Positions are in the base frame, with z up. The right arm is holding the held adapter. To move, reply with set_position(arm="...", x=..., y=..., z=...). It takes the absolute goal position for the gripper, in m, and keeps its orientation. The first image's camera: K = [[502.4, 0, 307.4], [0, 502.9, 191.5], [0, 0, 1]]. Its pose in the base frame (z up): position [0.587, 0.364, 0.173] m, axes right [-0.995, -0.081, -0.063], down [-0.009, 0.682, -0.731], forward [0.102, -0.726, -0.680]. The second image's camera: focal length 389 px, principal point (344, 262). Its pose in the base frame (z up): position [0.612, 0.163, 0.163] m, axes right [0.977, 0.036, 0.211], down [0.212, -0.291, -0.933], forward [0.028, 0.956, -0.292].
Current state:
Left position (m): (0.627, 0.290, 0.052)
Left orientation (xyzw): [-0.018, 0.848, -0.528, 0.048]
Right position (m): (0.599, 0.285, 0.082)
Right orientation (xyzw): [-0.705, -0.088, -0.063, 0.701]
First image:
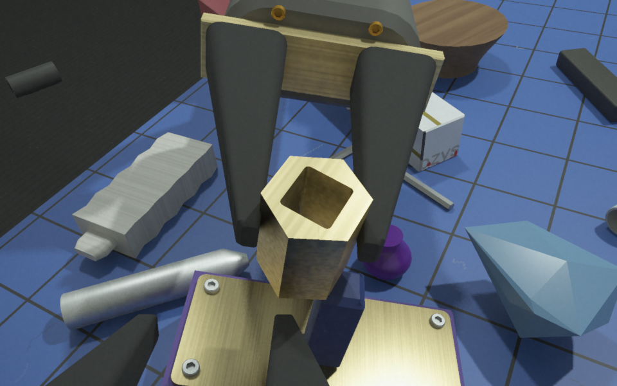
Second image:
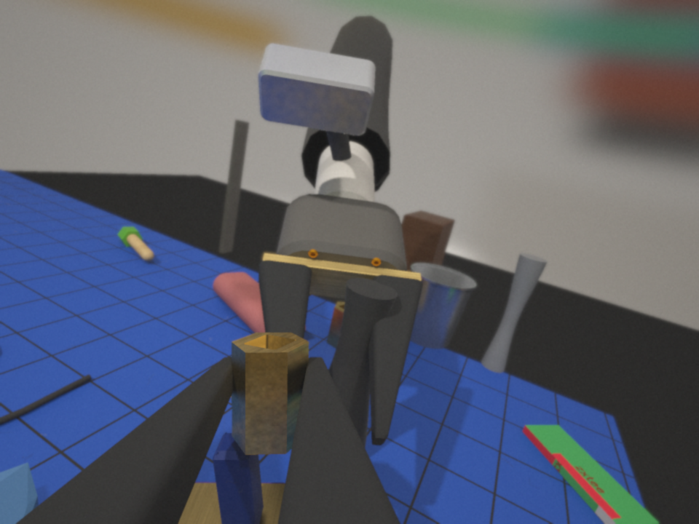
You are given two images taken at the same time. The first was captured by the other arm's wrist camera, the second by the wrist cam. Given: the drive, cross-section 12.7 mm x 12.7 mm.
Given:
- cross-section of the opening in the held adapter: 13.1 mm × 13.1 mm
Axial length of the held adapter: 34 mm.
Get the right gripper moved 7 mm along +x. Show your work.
Now at (0.599, 0.285, 0.082)
Move by (0.007, 0.000, 0.000)
x: 0.599 + 0.007 = 0.606
y: 0.285 + 0.000 = 0.285
z: 0.082 + 0.000 = 0.082
Answer: set_position(arm="right", x=0.606, y=0.285, z=0.082)
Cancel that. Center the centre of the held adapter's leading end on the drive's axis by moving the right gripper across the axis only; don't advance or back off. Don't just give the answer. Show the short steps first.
Now at (0.599, 0.285, 0.082)
Move by (-0.013, 0.002, -0.003)
x: 0.599 - 0.013 = 0.586
y: 0.285 + 0.002 = 0.287
z: 0.082 - 0.003 = 0.079
Answer: set_position(arm="right", x=0.586, y=0.287, z=0.079)
